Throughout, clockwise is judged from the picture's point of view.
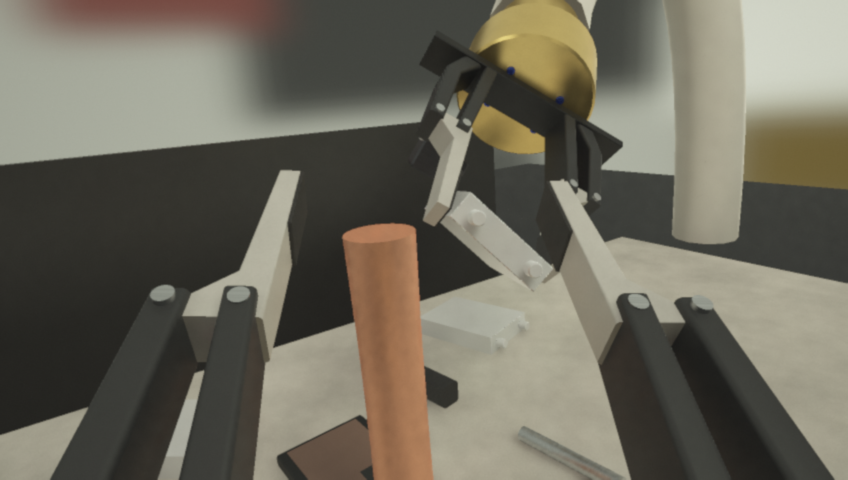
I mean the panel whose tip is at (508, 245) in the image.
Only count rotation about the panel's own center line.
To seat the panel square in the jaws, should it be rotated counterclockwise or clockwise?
Counterclockwise
